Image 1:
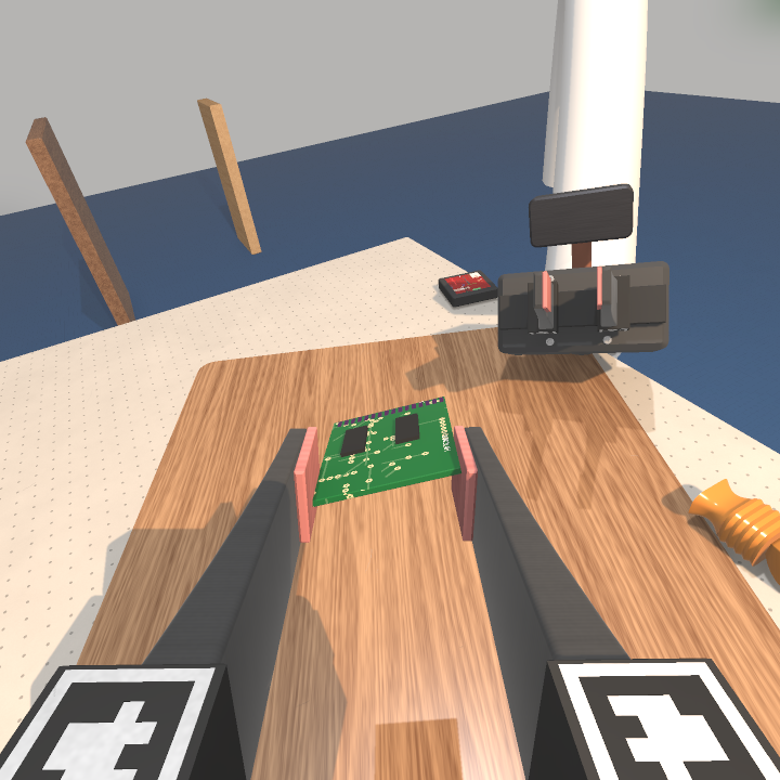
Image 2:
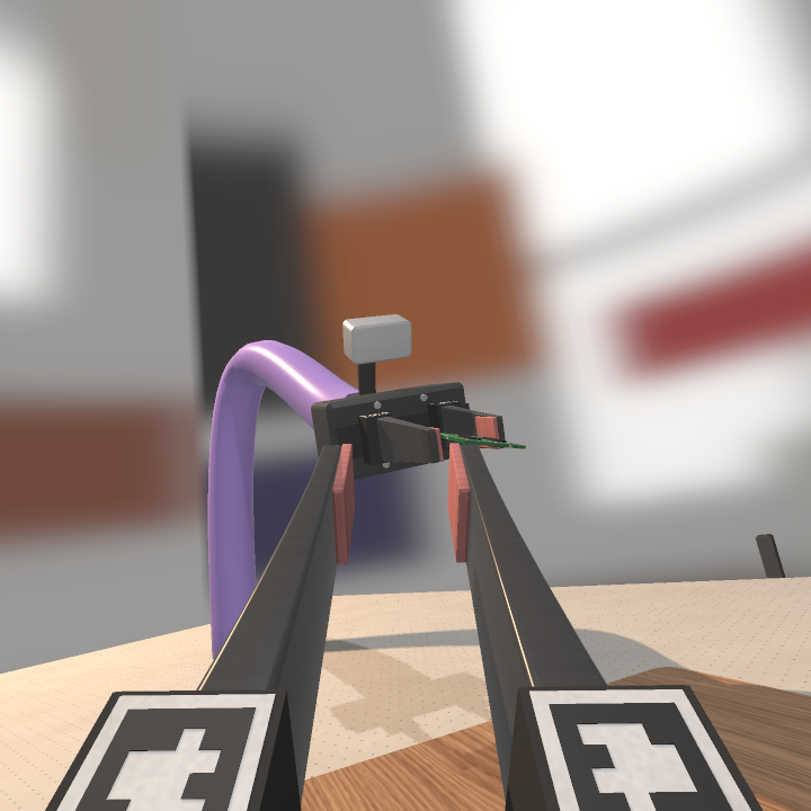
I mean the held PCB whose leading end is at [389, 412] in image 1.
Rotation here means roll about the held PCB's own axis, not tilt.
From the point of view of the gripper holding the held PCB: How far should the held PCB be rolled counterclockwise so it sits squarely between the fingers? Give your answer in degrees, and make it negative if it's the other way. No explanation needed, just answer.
-15.0

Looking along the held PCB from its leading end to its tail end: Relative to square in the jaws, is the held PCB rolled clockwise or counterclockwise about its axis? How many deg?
15.0° clockwise

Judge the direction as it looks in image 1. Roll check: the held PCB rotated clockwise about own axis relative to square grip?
No

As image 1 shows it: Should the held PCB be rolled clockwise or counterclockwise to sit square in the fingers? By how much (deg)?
15.0° clockwise
